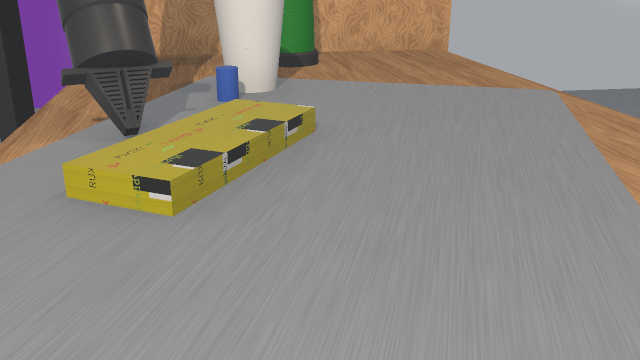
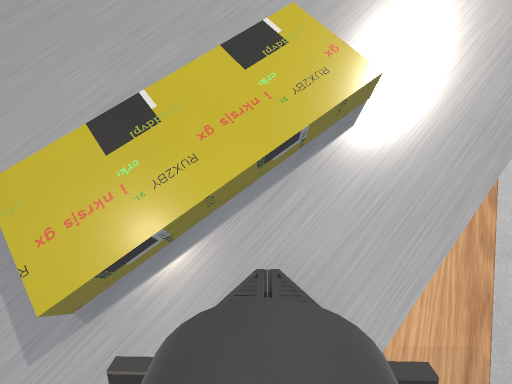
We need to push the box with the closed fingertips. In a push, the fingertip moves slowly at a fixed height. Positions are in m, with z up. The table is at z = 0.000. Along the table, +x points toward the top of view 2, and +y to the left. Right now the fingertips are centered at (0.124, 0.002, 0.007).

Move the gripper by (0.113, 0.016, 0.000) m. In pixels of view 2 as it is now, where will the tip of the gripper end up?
(241, 101)

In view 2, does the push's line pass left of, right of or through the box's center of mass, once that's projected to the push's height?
Right of it

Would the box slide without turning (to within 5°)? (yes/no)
no

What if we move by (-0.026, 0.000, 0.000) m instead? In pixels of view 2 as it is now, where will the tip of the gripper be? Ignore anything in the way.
(268, 343)
